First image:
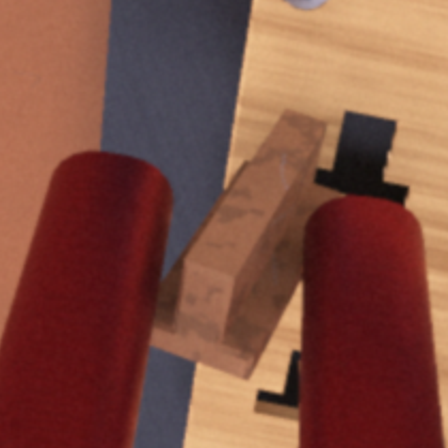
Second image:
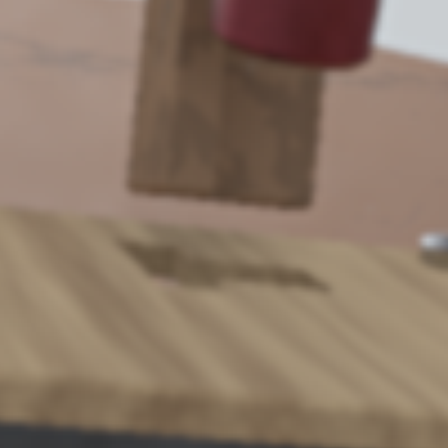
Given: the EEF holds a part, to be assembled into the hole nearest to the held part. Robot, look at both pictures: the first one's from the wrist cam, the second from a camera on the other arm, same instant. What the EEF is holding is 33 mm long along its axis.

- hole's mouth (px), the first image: (360, 162)
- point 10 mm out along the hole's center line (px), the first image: (354, 209)
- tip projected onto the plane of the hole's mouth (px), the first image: (301, 140)
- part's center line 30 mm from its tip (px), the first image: (208, 302)
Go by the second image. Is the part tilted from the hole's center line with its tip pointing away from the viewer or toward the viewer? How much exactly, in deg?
toward, 10.6°
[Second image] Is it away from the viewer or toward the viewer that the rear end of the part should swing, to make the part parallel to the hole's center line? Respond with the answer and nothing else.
toward
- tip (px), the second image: (223, 202)
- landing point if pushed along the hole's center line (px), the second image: (216, 248)
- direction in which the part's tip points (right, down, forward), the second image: [-0.11, 0.98, -0.14]
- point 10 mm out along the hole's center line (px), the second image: (248, 133)
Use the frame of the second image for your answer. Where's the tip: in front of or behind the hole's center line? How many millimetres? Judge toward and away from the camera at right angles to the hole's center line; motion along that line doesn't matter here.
behind, 8 mm
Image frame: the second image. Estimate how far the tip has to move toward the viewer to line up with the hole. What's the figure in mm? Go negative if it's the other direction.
+8
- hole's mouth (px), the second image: (227, 270)
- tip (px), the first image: (298, 156)
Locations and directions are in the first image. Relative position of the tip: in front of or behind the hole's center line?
in front
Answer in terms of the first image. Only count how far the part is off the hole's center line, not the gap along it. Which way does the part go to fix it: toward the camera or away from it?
Away from the camera, 2 mm.
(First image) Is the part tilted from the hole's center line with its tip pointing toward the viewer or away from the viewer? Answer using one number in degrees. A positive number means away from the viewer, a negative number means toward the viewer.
+0.6
